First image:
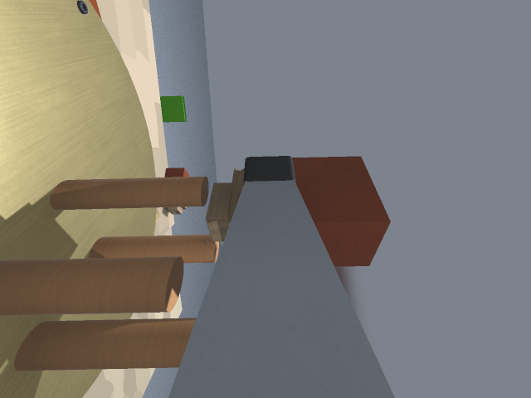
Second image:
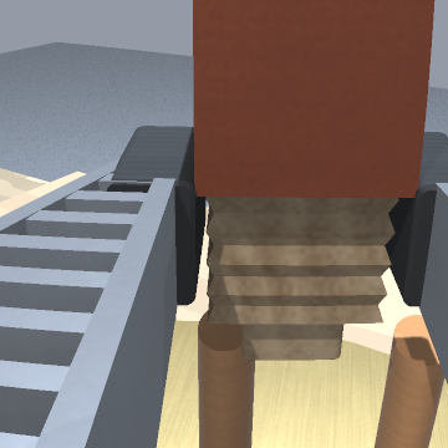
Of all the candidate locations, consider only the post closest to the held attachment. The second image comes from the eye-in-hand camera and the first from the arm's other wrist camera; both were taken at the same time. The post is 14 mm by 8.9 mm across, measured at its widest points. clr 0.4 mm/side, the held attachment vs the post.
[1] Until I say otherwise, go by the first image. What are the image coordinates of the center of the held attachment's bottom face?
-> (213, 211)
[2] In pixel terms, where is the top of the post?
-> (205, 190)
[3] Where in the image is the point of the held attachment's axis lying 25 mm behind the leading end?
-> (279, 210)
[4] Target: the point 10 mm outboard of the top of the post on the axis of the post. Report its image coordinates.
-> (232, 190)
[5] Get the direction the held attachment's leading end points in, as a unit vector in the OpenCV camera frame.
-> [-1.00, 0.02, 0.03]
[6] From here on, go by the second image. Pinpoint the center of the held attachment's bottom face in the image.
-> (288, 323)
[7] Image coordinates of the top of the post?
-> (227, 325)
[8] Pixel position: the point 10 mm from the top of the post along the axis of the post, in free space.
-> (228, 268)
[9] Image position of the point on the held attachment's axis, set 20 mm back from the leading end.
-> (294, 201)
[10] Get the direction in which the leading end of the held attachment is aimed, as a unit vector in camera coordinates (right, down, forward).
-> [-0.01, 0.95, 0.31]
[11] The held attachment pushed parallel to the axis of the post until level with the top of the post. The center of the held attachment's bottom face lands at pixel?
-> (287, 332)
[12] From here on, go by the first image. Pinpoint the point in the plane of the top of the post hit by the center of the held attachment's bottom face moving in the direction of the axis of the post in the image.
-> (208, 211)
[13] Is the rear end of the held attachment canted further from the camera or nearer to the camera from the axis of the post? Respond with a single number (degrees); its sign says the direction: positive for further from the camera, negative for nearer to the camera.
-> -1
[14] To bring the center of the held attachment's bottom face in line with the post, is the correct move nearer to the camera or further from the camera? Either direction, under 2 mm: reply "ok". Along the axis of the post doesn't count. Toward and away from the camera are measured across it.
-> nearer
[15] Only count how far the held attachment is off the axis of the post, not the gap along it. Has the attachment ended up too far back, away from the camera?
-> Yes
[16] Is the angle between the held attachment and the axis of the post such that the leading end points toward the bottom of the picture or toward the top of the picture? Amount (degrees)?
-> 0°
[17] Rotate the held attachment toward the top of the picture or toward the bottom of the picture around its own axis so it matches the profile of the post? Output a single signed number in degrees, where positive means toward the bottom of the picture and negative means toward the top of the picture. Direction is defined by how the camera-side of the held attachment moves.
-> -8
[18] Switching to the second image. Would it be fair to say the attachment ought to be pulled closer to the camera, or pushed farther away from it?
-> pushed
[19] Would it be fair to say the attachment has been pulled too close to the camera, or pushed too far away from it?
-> pulled
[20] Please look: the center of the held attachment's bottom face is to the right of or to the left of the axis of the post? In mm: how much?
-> 9.1 mm right
